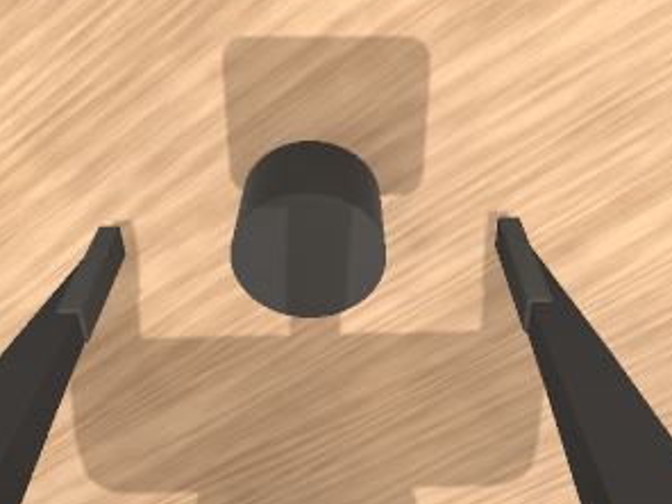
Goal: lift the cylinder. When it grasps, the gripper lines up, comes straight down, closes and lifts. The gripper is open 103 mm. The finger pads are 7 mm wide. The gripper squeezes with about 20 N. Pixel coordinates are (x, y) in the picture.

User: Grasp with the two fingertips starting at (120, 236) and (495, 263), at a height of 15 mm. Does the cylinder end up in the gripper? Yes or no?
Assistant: Yes
